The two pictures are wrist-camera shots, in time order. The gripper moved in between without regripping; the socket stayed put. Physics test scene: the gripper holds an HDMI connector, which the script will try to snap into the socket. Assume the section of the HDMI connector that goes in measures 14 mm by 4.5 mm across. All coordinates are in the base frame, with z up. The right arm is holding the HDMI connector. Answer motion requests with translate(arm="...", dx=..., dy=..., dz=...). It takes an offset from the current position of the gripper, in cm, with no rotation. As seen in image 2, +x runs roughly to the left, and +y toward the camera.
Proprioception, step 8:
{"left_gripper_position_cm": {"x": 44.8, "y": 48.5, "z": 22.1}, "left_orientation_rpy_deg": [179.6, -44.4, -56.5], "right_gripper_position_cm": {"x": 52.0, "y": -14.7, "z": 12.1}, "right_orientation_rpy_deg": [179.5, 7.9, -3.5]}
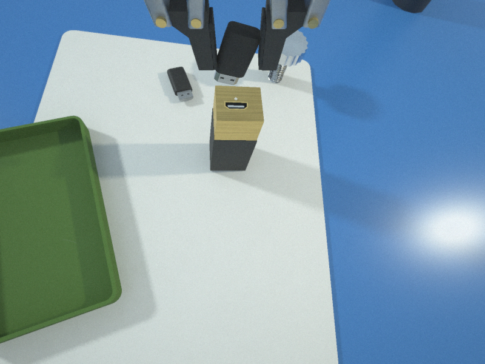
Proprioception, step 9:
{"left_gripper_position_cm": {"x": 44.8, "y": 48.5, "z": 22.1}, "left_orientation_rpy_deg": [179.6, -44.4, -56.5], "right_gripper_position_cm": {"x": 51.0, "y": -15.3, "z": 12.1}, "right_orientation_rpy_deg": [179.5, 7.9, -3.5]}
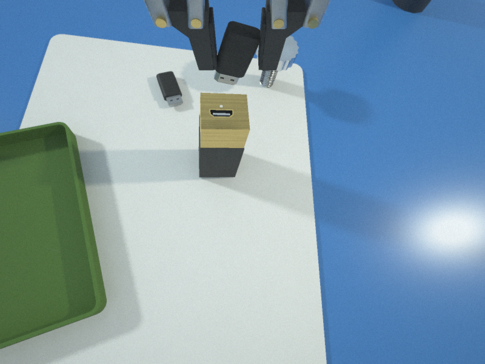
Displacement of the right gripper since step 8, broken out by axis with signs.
{"x": -1.0, "y": -0.6, "z": 0.0}
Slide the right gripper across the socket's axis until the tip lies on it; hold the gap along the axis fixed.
translate(arm="right", dx=0.1, dy=0.8, dz=0.0)
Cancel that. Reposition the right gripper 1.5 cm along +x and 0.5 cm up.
translate(arm="right", dx=1.5, dy=0.0, dz=0.5)
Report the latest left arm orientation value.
[179.6, -44.4, -56.5]
